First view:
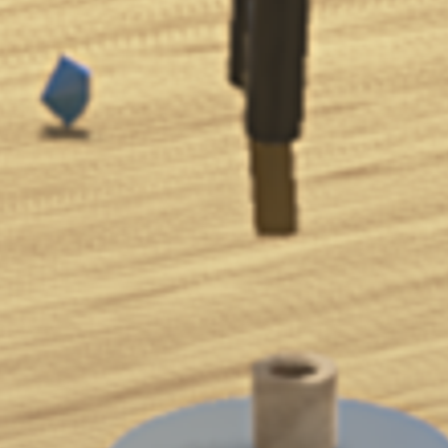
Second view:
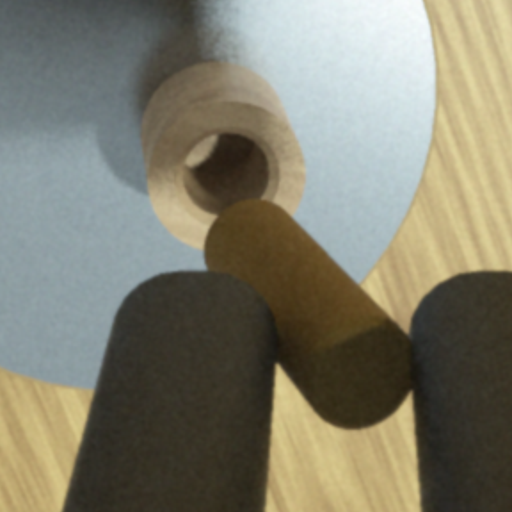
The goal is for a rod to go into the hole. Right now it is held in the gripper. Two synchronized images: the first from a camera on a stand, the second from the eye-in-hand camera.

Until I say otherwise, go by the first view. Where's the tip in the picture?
(277, 235)
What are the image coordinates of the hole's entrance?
(293, 367)
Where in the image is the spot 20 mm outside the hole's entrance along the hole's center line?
(293, 270)
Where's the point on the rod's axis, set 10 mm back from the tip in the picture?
(273, 184)
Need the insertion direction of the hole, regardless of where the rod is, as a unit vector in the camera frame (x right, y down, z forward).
[0.01, 0.99, 0.15]
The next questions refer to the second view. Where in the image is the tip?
(249, 245)
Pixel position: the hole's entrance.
(227, 177)
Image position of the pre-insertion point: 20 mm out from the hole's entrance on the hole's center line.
(246, 246)
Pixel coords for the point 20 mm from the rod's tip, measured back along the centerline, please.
(315, 320)
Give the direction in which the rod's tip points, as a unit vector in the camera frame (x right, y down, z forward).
[-0.32, -0.14, 0.94]
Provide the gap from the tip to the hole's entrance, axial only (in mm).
27.6
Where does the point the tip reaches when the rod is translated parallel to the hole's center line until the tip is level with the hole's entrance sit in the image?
(222, 150)
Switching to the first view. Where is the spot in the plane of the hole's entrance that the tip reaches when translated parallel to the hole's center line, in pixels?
(278, 369)
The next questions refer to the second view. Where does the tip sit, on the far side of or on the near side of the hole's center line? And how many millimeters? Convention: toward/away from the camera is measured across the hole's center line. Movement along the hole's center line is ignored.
3.2 mm to the near side
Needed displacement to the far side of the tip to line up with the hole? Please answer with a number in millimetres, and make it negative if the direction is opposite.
3.2
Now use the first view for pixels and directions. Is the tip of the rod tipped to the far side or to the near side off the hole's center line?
near side
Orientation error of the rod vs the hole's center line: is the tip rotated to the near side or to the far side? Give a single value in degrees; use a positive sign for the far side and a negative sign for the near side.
-9
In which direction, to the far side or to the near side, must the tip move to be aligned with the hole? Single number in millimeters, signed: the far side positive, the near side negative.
0.9
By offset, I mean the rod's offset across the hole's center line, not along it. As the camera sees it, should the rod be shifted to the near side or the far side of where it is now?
the far side
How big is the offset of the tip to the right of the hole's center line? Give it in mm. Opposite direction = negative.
-3.0
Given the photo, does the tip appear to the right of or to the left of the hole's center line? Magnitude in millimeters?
3.0 mm left
